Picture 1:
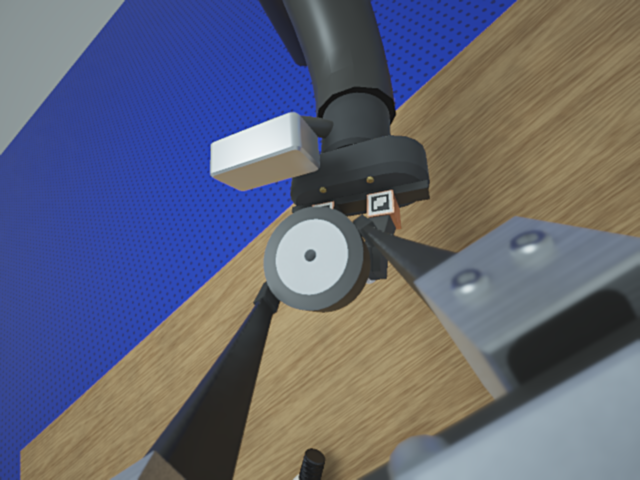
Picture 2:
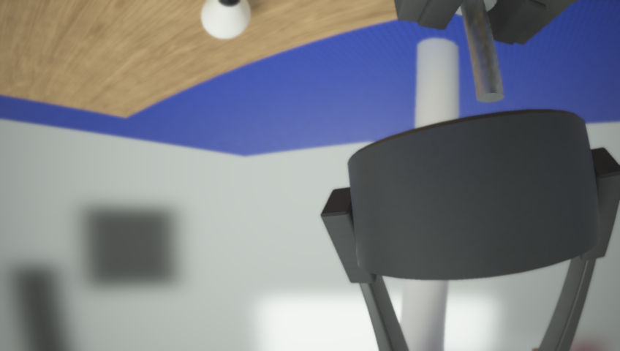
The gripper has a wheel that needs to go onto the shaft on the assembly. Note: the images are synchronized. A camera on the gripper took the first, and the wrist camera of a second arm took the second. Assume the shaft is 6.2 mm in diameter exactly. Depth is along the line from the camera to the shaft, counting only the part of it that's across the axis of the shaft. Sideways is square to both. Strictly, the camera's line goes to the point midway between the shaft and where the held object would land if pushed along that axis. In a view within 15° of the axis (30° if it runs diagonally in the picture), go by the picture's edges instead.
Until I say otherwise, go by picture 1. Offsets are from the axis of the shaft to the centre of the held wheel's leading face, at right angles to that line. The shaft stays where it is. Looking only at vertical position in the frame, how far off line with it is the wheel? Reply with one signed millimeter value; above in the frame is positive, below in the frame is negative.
-4.9 mm
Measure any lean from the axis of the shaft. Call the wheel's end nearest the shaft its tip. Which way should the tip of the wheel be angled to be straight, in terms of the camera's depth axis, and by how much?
Toward the camera, 4.3°
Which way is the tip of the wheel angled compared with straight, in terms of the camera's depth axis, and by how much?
Away from the camera, 4.3°
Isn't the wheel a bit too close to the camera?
No
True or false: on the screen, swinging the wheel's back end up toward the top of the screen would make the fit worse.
True
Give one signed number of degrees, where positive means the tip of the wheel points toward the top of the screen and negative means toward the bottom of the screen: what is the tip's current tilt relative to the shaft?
-5.0
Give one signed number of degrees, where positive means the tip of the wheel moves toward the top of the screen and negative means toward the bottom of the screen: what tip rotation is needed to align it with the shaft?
5.0
